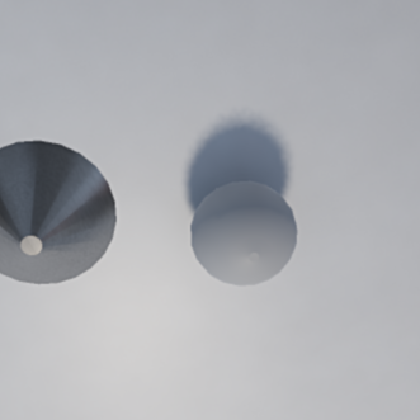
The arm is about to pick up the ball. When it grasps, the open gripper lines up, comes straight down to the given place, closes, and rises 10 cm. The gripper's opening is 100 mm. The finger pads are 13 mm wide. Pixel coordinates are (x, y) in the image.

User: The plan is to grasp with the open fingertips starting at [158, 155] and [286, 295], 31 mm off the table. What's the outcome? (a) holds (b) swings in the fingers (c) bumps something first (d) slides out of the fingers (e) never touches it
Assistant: a
